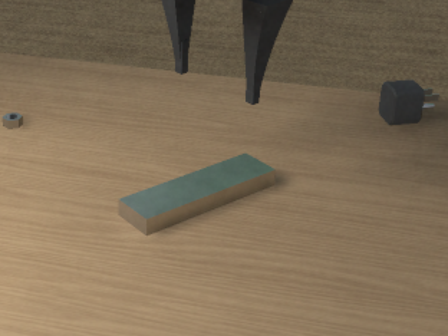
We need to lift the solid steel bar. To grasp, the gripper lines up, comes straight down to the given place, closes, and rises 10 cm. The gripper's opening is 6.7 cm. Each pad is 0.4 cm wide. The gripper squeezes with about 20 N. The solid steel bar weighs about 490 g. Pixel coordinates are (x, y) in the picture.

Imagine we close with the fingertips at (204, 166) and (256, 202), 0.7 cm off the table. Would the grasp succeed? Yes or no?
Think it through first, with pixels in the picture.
Way in: clear.
The fingers overlap it by 0.7 cm from their tips.
Width at the pads: 3.5 cm
Once gripped, the pads press on it head-on.
Weight: about 490 g
Center of mass: (199, 191), 2.8 cm horizontally from the middle of where it's gripped
The pads can hold that.
Answer: Yes
